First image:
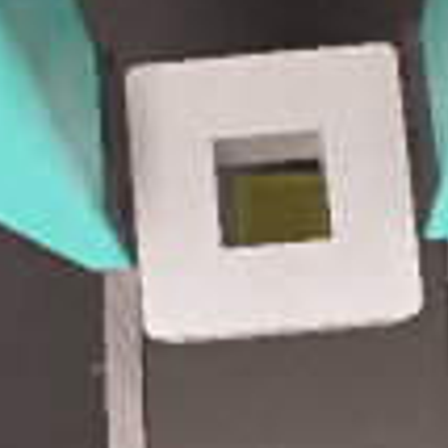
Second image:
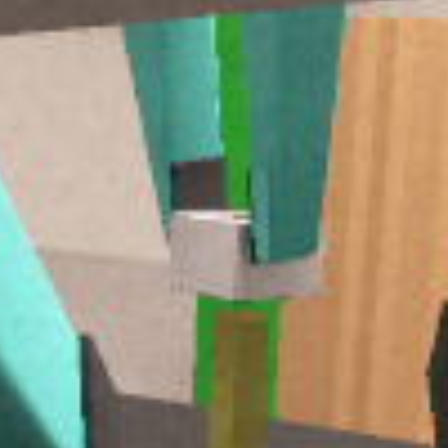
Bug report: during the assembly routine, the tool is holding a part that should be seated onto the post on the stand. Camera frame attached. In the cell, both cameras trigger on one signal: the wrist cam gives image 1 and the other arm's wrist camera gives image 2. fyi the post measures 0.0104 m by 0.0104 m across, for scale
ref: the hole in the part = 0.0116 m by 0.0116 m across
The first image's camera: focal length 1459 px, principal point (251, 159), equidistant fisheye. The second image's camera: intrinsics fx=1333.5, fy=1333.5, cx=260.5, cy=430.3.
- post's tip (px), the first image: (278, 215)
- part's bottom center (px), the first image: (273, 210)
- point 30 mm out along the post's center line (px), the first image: (265, 172)
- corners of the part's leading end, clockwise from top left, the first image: (142, 102), (383, 79), (408, 321), (161, 344)
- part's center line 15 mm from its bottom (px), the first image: (272, 193)
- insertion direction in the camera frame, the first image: [0.06, 0.18, 0.98]
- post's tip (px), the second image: (241, 311)
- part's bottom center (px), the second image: (244, 292)
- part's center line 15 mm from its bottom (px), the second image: (247, 233)
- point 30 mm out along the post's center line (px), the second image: (247, 193)
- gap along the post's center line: 5.0 mm
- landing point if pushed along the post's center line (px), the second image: (243, 311)
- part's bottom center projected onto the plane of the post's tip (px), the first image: (275, 216)

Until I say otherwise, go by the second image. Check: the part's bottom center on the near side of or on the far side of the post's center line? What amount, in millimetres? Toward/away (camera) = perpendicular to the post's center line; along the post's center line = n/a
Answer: near side, 0.2 mm

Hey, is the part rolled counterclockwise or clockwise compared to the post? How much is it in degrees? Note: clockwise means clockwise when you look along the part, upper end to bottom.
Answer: counterclockwise, 3 degrees

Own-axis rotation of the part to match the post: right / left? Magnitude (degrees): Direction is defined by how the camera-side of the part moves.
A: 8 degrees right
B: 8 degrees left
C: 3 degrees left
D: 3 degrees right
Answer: C
